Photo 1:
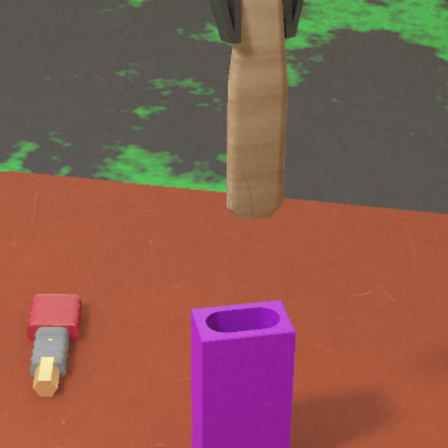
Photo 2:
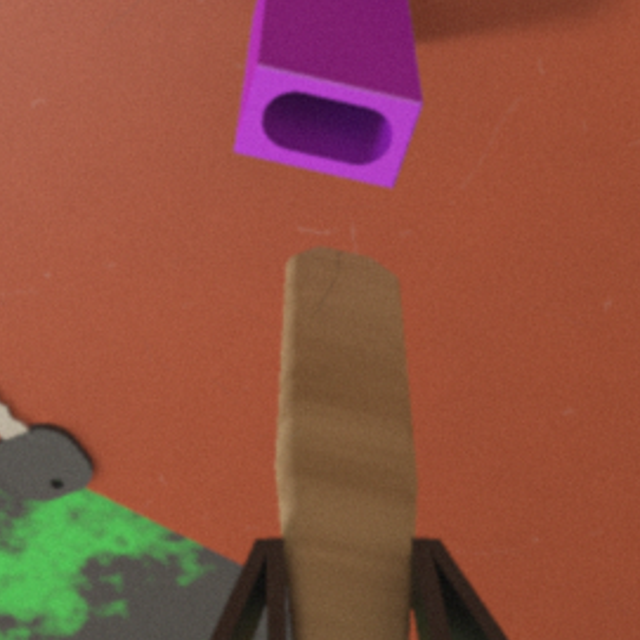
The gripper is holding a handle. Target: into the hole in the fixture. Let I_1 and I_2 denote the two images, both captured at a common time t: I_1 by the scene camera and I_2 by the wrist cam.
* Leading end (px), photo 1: [254, 216]
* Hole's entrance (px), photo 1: [243, 319]
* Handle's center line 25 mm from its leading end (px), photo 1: [256, 137]
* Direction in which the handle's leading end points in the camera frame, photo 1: [-0.07, 0.78, 0.62]
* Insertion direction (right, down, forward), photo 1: [-0.07, 0.78, 0.63]
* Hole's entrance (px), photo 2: [327, 128]
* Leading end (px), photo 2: [342, 260]
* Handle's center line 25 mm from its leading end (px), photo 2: [344, 377]
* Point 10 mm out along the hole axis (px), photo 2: [327, 158]
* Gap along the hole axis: 36.5 mm
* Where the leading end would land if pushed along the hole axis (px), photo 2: [340, 134]
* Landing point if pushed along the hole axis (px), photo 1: [251, 319]

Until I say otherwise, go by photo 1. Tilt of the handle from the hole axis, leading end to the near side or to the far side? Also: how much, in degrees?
0°

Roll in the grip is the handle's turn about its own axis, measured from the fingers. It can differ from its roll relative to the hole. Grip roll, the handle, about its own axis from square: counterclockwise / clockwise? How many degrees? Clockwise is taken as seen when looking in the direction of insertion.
13° clockwise

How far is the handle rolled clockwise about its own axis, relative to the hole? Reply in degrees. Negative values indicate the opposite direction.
0
